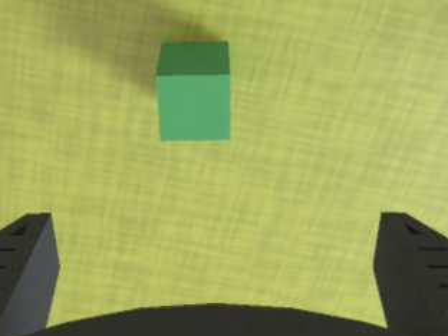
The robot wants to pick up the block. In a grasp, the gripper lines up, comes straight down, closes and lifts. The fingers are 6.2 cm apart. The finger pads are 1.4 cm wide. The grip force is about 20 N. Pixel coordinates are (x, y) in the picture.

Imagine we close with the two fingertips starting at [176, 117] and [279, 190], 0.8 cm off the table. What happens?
A finger hits the block on the way in.
